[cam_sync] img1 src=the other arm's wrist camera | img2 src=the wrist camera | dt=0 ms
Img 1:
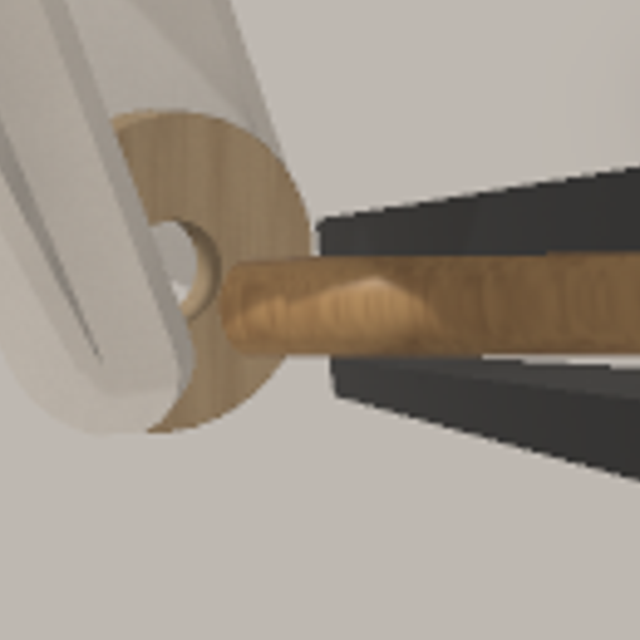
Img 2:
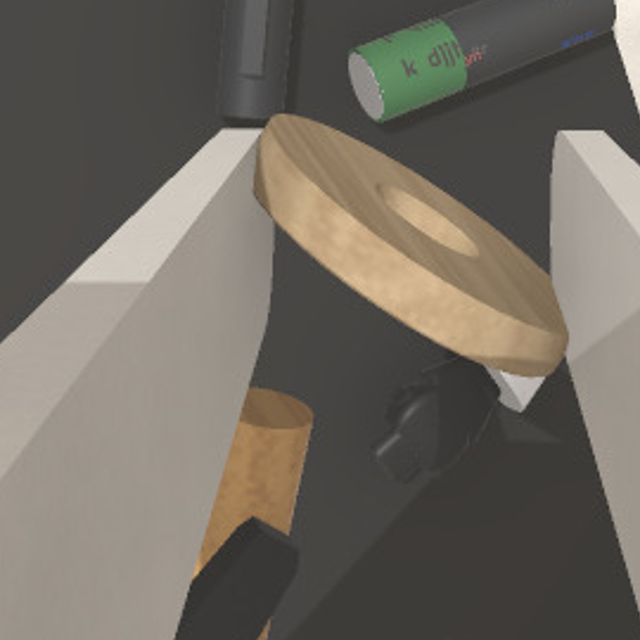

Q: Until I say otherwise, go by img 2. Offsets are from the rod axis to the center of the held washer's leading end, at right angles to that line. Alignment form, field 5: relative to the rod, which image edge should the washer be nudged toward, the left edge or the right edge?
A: Left edge

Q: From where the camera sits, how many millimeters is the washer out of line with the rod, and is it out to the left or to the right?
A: 10 mm, to the right

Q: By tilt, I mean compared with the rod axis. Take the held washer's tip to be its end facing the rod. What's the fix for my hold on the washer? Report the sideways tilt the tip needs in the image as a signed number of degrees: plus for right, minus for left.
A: 21°

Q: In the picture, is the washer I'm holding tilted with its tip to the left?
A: Yes

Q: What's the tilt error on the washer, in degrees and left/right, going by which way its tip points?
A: 21° left
